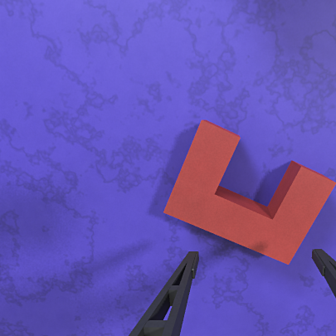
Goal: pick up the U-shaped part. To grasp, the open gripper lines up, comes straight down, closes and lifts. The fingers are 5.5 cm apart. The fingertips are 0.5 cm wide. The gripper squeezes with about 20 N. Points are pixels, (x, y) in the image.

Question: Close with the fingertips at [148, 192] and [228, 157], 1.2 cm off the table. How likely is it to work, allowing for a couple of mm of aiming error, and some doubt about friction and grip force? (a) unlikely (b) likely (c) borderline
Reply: c
